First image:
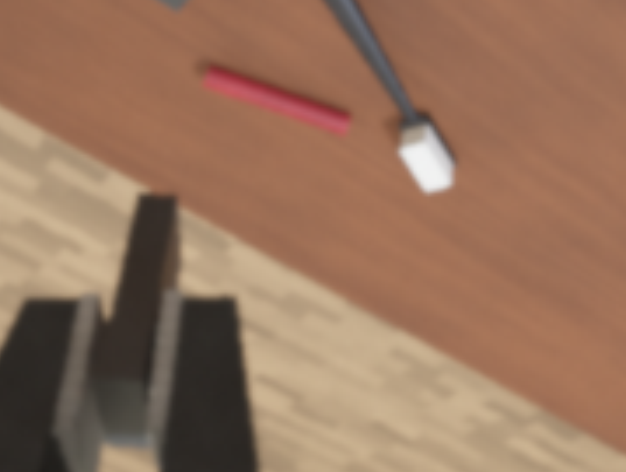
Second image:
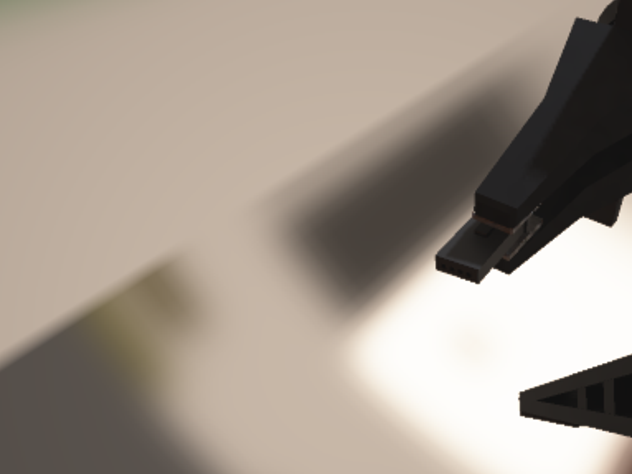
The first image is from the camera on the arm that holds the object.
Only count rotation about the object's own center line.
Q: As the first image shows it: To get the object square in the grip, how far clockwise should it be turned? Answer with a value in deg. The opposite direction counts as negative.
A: -5
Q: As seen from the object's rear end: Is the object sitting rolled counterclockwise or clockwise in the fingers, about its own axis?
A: clockwise
